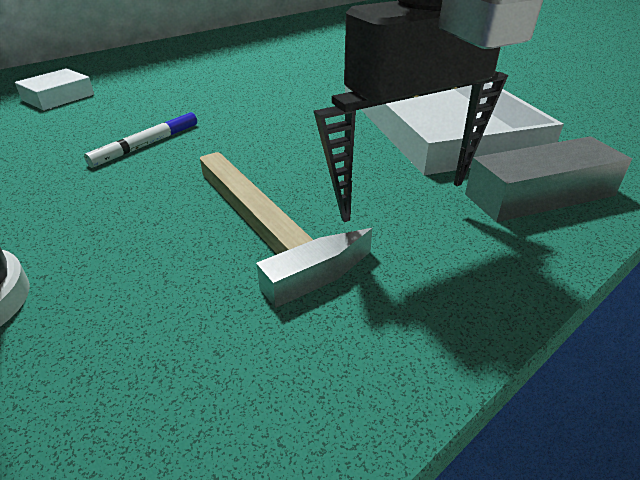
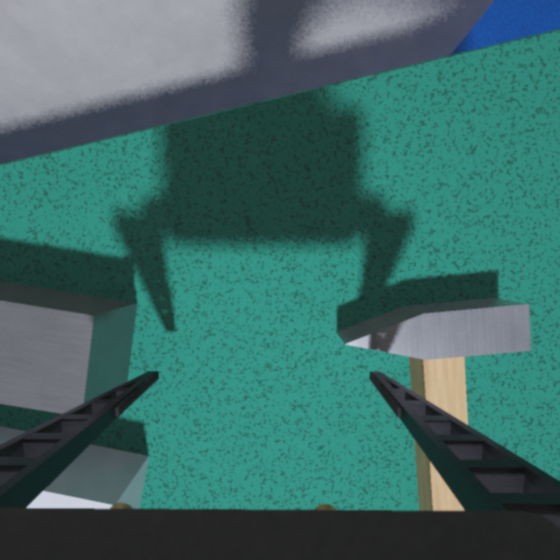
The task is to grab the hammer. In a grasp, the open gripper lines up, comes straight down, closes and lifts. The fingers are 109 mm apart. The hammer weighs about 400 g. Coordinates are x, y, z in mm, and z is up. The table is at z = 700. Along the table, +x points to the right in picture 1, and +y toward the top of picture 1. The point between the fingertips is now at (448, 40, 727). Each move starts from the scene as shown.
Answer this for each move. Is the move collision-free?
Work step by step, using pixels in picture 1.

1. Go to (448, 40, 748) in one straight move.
Path of the gripper's tip: (404, 201) to (407, 179)
Height above the table: 27 mm to 48 mm
Nothing is in the way.
Answer: Yes

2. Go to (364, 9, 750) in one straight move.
Path of the gripper's tip: (404, 201) to (303, 198)
Height above the table: 27 mm to 50 mm
Nothing is in the way.
Answer: Yes

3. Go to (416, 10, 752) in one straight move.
Path of the gripper's tip: (404, 201) to (372, 195)
Height above the table: 27 mm to 52 mm
Nothing is in the way.
Answer: Yes
